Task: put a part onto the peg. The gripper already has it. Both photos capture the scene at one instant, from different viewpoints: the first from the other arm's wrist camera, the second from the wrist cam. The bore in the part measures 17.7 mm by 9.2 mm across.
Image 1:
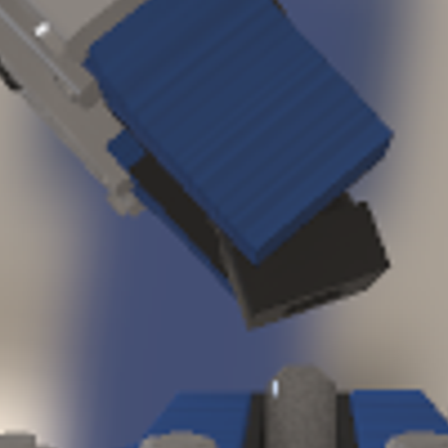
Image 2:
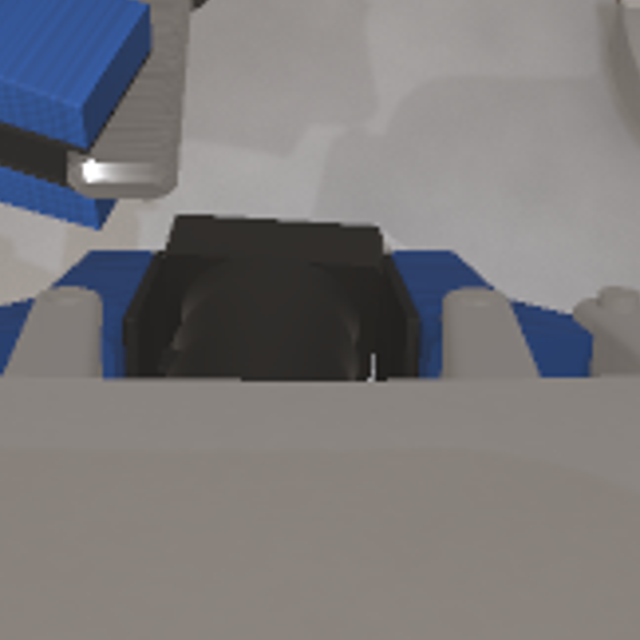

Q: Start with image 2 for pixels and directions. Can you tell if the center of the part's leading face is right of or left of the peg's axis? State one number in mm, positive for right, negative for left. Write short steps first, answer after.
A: Leading end at (276, 277), peg at (120, 190)
Gap along the axis ≈ 12.7 mm
Pushed straight on, it lands at (276, 203)
Its miss has a component of 156.5 px right
Scale that way ≈ 6.93 px/mm
Offset = 156.5 / 6.93 = 22.6 mm
Answer: 22.6
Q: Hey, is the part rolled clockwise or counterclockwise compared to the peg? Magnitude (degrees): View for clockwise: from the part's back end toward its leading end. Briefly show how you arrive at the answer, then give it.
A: Across its leading end, its midline runs from (175, 270) to (377, 283)
Matched to the peg, that would run from (175, 266) to (376, 287)
So it's rolled about 3° counterclockwise
Answer: 3° counterclockwise
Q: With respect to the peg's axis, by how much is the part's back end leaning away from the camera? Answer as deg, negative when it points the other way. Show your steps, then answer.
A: If it were straight, the part would be seen about 57° from end-on
It's seen about 37° from end-on
Its back end leans 57 - 37 = 20° towards the camera, so its leading end points away from the camera
Answer: -20
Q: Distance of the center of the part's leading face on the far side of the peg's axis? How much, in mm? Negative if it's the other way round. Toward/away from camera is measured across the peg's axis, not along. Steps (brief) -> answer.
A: Image 2: leading end at (276, 277), peg at (120, 190)
Image 1: leading end at (314, 301), peg at (300, 371)
Let g be the gap along the axis, d the offset away from image 2's camera, and s the offset to the right in image 2
s ≈ 22.6 mm
In image 2 it looks 9.2 mm out along the axis: 0.79 g + 0.61 d - 0.06 s = 9.2
In image 1 it looks 2.0 mm across the axis (right is positive): 1.0 d + 0.05 s = 2.0
Solving: g = 12.7 mm, d = 0.9 mm
Answer: 0.9
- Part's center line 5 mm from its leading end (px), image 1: (302, 268)
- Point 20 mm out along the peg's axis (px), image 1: (300, 208)
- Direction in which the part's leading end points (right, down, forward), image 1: [0.33, 0.94, 0.00]
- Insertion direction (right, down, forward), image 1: [0.00, 1.00, -0.10]
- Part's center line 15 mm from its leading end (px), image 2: (266, 349)
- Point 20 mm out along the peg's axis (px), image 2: (106, 310)
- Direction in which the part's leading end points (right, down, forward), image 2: [0.11, -0.56, 0.82]
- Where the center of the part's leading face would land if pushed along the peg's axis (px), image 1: (315, 391)
